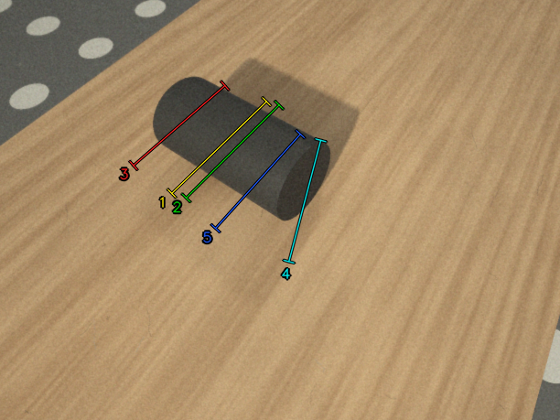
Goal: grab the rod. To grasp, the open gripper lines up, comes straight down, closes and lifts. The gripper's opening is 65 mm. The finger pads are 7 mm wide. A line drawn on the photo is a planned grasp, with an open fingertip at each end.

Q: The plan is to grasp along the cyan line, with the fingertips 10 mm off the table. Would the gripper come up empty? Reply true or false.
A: true
